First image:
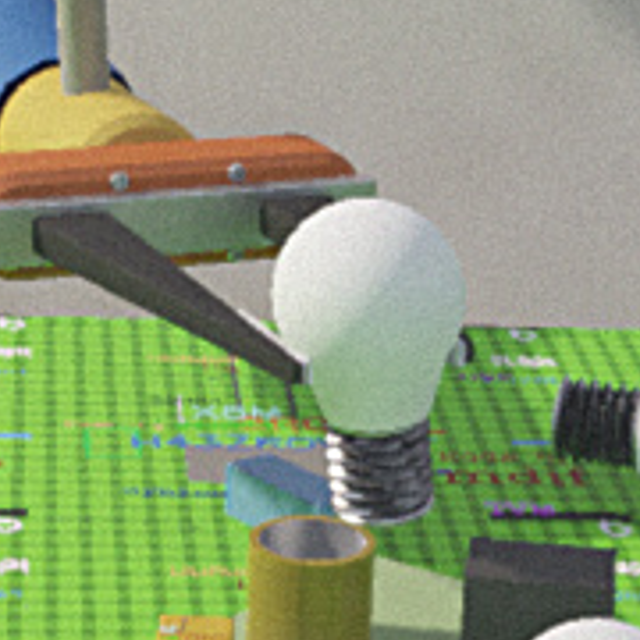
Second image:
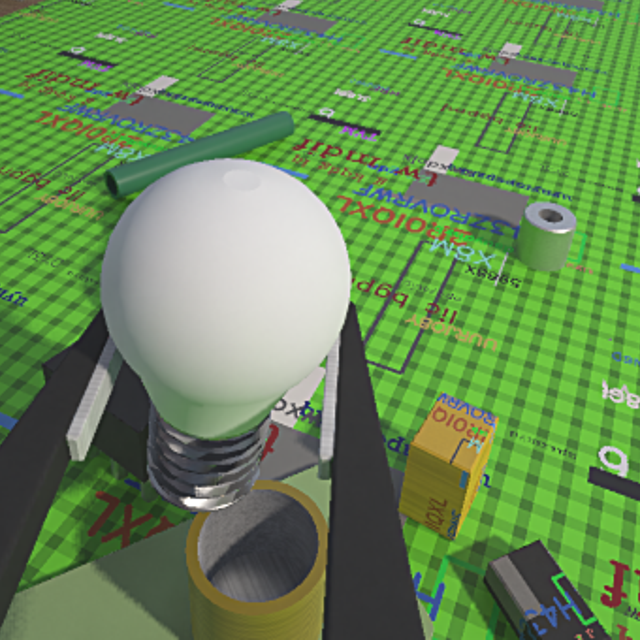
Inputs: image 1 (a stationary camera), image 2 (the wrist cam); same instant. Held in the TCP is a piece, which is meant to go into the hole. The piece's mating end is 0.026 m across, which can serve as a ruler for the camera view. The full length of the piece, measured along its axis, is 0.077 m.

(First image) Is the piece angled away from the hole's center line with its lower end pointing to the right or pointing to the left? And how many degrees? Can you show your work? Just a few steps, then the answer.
Lower end at (383, 507)
50 mm back along its center line: (370, 316)
If it were straight, that would be at (393, 312)
The difference has a component of 22.4 px to the left
At about 4.2 px/mm, that's 22.4 / 4.2 = 5.3 mm
Its top leans asin(5.3 / 50) = 6° that way, so its lower end points to the right
Answer: Right, 6°
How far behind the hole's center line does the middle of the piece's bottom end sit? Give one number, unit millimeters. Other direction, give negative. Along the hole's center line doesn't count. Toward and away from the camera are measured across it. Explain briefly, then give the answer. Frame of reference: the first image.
The first image: lower end at (383, 507), hole at (312, 539)
The second image: lower end at (204, 463), hole at (258, 541)
Let g be the gap along the axis, d the offset away from the first image's camera, and s the offset to the right in the first image
s ≈ 17.4 mm
In the first image it looks 8.8 mm out along the axis: 0.92 g + 0.39 d - 0.01 s = 8.8
In the second image it looks 16.4 mm out along the axis: 0.53 g - 0.7 d + 0.48 s = 16.4
Solving: g = 11.1 mm, d = -3.1 mm
Answer: -3.1
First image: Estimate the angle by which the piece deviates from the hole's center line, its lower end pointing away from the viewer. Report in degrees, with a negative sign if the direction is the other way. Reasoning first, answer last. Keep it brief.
If it were straight, the piece would be seen about 68° from end-on
It's seen about 65° from end-on
Its top leans 68 - 65 = 3° toward the viewer, so its lower end points away from the viewer
Answer: 3
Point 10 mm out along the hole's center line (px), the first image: (313, 502)
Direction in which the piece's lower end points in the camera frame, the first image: [0.02, 0.86, 0.51]
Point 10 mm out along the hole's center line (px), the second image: (259, 514)
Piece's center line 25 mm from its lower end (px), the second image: (214, 388)
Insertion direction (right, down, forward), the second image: [-0.06, 0.84, 0.53]
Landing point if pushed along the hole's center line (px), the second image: (205, 493)
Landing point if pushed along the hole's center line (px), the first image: (381, 548)
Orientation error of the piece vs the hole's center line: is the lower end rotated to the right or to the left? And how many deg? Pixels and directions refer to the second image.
Left, 7°
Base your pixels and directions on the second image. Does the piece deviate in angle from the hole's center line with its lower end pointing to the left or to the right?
Left
